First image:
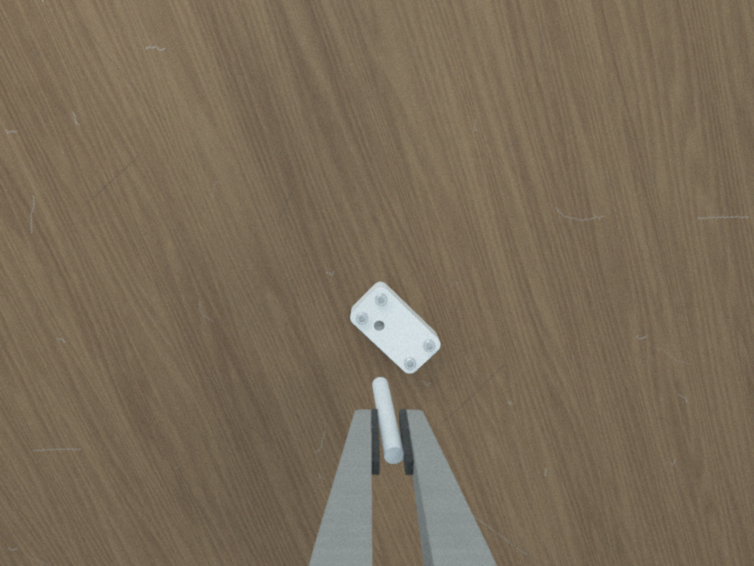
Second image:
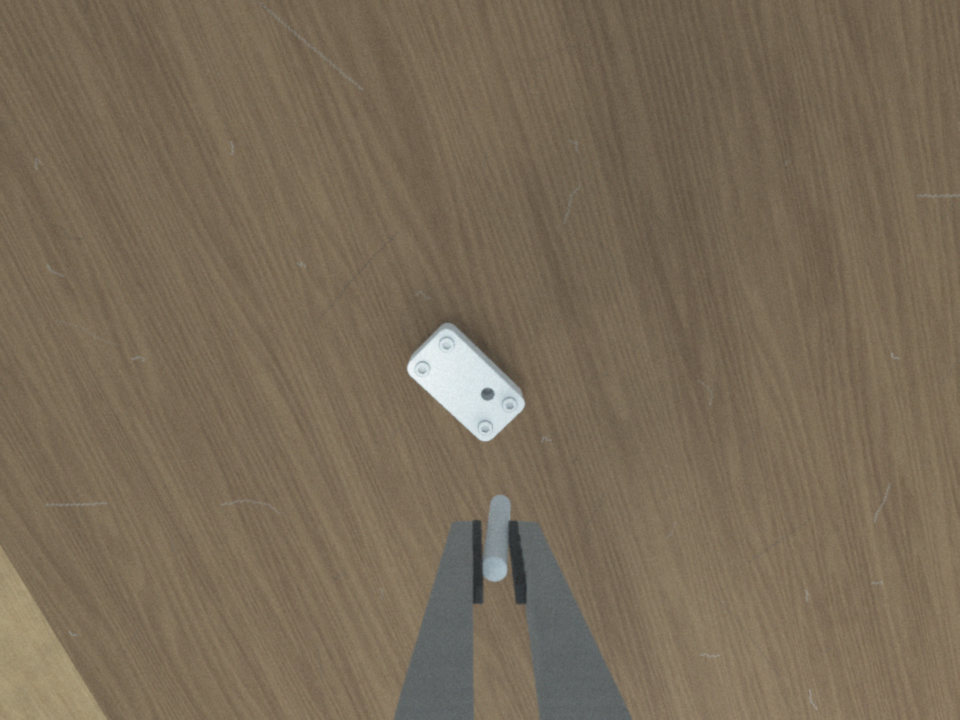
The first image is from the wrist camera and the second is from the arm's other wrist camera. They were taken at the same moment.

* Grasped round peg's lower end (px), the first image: (380, 384)
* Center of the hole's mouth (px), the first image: (379, 325)
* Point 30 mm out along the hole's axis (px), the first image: (380, 345)
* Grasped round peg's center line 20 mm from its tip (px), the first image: (386, 418)
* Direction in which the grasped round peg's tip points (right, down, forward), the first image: [-0.10, -0.32, 0.94]
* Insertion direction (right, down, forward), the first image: [-0.01, -0.22, 0.98]
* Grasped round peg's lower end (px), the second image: (500, 504)
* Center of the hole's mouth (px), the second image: (487, 394)
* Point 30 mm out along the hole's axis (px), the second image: (490, 419)
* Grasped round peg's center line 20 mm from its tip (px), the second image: (497, 535)
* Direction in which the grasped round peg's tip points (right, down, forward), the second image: [0.07, -0.13, 0.99]
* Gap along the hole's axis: 83 mm
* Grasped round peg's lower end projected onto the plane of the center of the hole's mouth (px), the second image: (490, 407)
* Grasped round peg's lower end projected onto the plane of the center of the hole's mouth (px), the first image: (376, 315)
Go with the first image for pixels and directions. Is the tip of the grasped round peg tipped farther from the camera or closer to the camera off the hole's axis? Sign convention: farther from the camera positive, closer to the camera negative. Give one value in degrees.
-6.3
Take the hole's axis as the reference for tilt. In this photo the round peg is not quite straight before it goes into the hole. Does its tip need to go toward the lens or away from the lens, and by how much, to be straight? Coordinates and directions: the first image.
Away from the lens, 6.3°
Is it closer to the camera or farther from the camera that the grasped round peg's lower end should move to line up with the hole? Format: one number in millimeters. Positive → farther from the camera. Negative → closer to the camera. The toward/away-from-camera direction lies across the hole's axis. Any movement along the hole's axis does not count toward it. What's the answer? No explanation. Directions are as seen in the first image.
6
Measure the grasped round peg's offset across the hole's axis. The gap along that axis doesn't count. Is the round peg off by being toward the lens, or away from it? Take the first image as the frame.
Toward the lens, 6 mm.
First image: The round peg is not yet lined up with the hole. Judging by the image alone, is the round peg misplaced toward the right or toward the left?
Toward the left
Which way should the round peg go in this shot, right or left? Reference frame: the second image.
It should go left.
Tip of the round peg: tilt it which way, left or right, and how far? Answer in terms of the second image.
4.1° to the left
